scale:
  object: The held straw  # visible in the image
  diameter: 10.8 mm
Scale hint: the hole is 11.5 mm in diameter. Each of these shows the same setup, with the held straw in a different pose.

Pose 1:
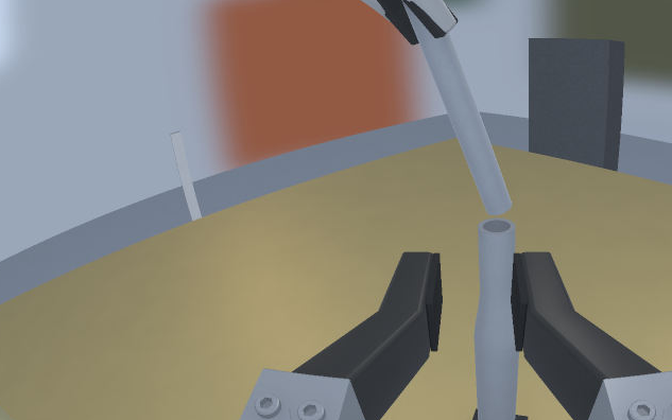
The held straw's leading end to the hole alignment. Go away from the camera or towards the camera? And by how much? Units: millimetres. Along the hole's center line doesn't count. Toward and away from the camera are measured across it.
0.9 mm away

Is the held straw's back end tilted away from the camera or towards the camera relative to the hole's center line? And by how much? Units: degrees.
8 degrees towards

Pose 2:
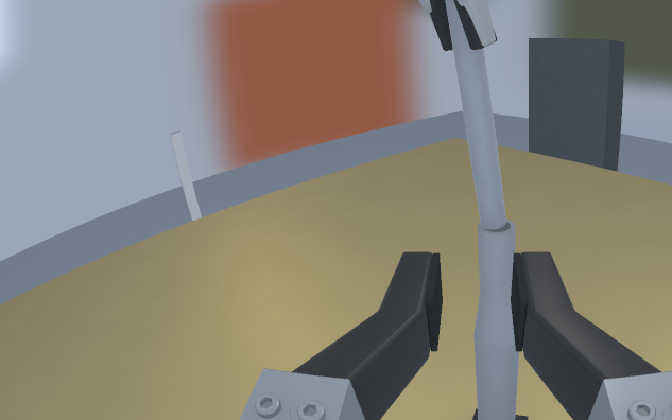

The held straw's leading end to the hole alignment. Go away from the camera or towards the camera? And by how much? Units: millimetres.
1.3 mm towards

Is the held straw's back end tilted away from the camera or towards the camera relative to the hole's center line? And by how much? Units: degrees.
6 degrees towards

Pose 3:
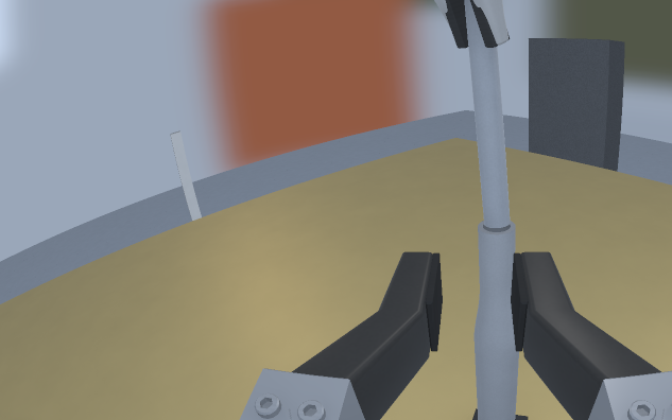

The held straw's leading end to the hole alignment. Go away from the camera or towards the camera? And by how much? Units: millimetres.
0.2 mm towards

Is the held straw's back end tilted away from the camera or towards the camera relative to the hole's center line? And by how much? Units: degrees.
4 degrees away

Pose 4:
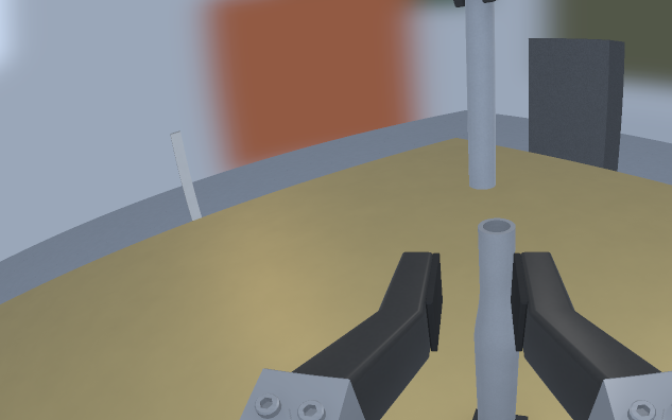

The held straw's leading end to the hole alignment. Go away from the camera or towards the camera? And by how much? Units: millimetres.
4.1 mm towards

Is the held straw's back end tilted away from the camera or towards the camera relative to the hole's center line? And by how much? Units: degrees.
1 degree towards

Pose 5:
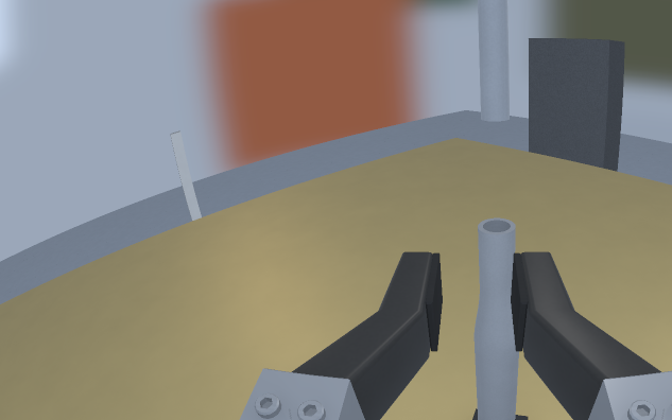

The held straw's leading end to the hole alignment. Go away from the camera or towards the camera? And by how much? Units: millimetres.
0.0 mm

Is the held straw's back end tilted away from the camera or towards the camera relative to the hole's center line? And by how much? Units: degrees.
0 degrees

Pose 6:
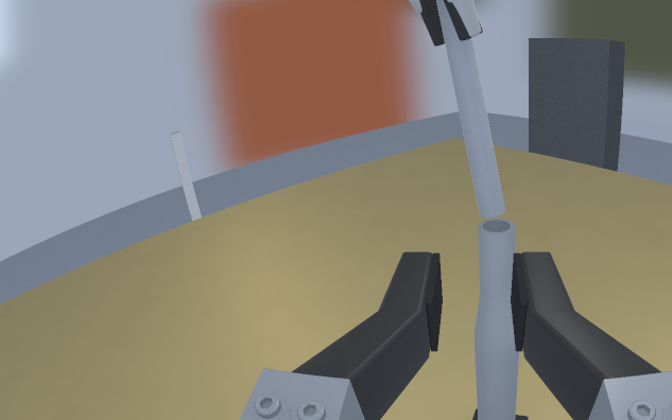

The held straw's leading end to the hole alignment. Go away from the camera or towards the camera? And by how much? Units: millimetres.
2.0 mm towards

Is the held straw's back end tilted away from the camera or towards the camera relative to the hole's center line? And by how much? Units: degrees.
8 degrees away

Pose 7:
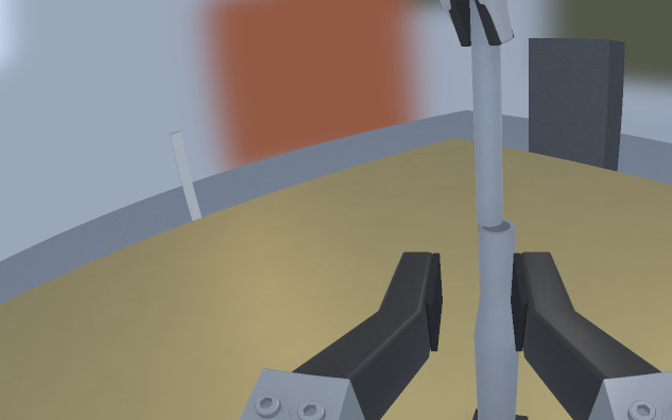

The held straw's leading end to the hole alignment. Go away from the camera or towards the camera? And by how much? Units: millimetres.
1.8 mm towards

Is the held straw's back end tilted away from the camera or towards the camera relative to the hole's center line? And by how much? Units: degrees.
0 degrees
